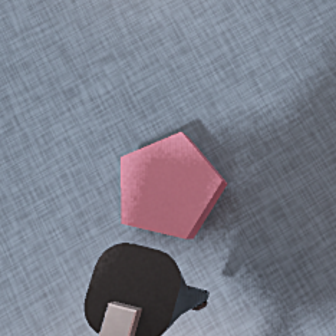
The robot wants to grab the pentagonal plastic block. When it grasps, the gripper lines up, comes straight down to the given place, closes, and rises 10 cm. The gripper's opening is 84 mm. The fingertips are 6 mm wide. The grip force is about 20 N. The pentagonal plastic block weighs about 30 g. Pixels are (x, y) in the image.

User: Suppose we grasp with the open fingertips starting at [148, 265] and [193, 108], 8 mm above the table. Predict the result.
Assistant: It's held firmly, and lifts cleanly.
